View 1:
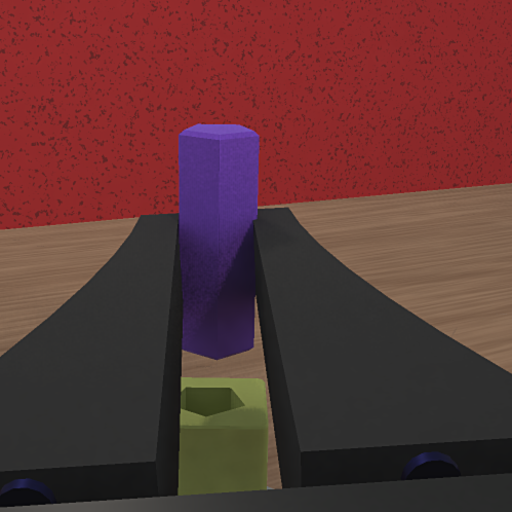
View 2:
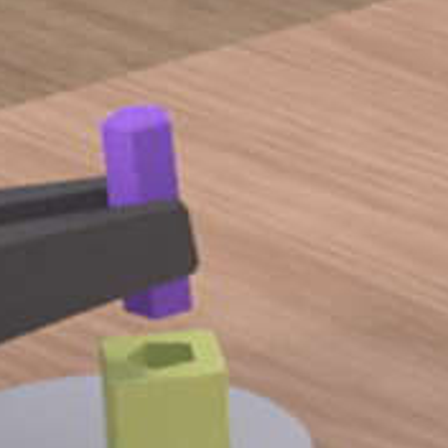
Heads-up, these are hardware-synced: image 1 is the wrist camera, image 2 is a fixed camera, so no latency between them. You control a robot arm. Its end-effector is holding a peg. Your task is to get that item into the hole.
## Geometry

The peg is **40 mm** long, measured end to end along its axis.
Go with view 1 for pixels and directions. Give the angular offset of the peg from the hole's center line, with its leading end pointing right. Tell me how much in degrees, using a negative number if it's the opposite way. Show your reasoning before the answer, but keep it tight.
Leading end at (216, 346)
30 mm back along its center line: (218, 186)
If it were straight, that would be at (218, 184)
The difference has a component of 0.2 px left
At about 5.72 px/mm, that's 0.2 / 5.72 = 0.0 mm
Its rear end leans asin(0.0 / 30) = 0° that way
Answer: 0

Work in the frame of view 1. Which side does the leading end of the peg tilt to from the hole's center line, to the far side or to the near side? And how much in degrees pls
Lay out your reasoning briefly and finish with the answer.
If it were straight, the peg would be seen about 70° from end-on
It's seen about 67° from end-on
Its rear end leans 70 - 67 = 3° to the near side, so its leading end points to the far side
Answer: far side, 3 degrees

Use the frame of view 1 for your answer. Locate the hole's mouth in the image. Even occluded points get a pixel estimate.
(207, 400)

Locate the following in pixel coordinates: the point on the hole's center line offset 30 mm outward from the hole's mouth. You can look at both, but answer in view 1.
(209, 243)

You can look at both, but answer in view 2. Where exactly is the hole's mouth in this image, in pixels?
(162, 354)

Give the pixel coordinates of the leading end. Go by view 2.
(160, 308)

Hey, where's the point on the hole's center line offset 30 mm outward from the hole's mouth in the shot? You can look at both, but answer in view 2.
(154, 212)

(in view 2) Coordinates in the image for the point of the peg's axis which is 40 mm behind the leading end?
(136, 115)

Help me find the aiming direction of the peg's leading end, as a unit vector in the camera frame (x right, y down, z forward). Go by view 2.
[0.06, 0.91, 0.42]

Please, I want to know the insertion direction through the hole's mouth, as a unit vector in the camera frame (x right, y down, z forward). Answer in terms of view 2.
[0.00, 0.91, 0.41]

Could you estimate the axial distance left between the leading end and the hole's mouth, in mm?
10.6 mm

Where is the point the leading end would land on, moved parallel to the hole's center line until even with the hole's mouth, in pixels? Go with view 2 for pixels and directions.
(163, 357)

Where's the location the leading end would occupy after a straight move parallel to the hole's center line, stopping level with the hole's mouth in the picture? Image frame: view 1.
(215, 400)
